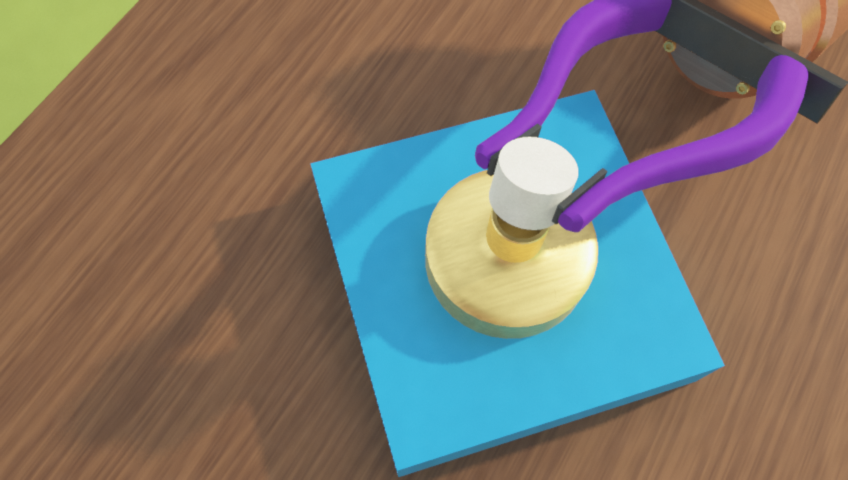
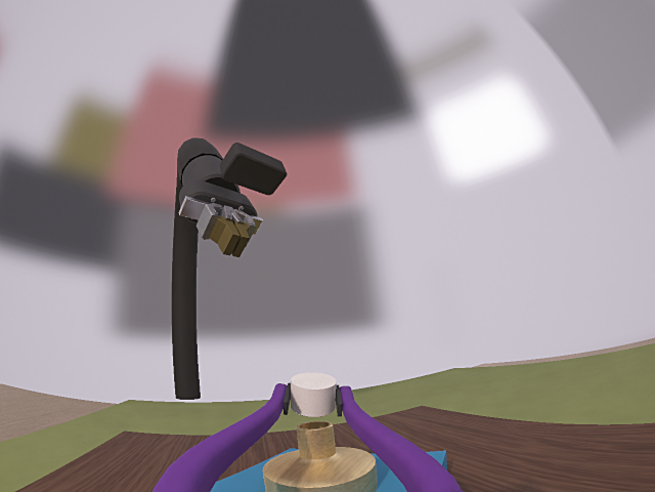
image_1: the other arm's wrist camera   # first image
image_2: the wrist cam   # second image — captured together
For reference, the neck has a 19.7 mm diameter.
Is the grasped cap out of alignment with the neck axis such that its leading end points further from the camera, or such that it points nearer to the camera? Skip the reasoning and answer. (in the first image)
nearer
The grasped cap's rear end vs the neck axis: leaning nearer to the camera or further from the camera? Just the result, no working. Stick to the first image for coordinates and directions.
further
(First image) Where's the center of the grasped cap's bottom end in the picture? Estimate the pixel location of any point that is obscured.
x=526, y=201
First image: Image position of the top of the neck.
x=521, y=215
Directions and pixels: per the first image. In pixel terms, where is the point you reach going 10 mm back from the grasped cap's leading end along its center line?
x=533, y=178
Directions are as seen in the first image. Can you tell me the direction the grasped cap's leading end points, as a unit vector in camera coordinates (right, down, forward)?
[-0.12, 0.63, 0.76]
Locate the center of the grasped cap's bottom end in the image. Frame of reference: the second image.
x=312, y=406
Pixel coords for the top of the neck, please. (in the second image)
x=314, y=425
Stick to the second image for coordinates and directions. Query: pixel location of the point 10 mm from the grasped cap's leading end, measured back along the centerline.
x=313, y=390
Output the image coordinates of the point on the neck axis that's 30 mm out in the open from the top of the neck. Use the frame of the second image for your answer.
x=309, y=371
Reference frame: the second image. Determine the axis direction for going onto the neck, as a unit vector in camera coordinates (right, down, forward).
[0.10, 0.94, -0.33]
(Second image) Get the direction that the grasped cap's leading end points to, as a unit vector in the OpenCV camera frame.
[-0.04, 1.00, -0.05]
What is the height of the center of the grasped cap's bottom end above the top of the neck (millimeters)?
10.5
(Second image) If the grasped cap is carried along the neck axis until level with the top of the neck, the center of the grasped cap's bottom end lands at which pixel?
x=314, y=425
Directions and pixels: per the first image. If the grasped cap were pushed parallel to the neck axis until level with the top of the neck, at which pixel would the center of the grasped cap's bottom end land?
x=521, y=215
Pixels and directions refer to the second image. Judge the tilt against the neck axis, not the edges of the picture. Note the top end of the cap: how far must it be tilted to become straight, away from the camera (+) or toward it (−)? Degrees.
17°
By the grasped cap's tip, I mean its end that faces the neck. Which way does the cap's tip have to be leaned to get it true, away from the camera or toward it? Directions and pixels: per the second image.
Toward
